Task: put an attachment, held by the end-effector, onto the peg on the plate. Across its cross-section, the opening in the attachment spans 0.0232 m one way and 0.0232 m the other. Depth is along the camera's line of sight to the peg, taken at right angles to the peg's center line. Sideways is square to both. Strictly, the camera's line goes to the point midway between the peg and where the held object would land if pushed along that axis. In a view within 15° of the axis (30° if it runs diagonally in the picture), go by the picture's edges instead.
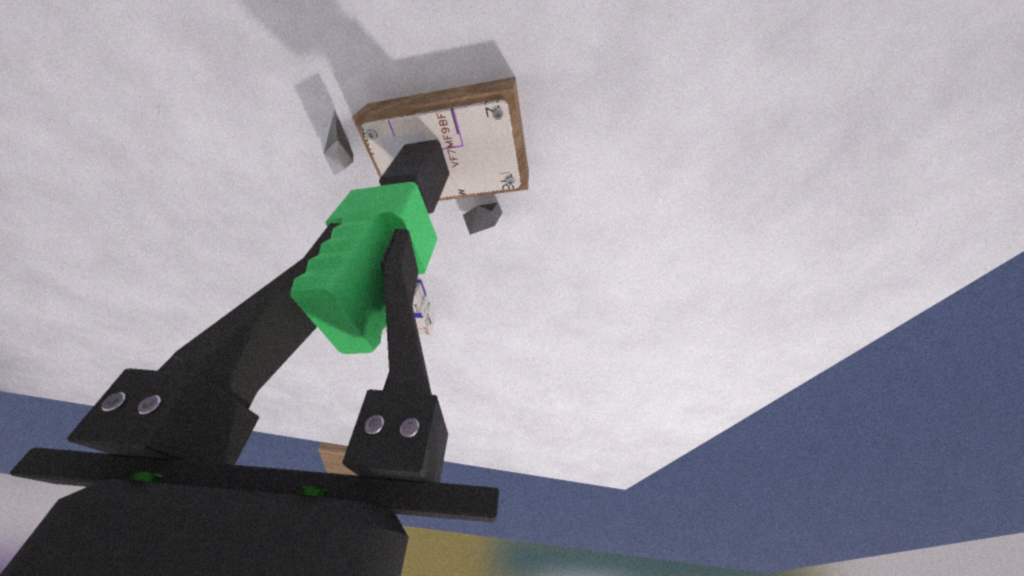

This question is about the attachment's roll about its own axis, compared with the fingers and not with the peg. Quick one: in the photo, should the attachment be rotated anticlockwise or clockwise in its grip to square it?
It should be rotated clockwise in its grip.
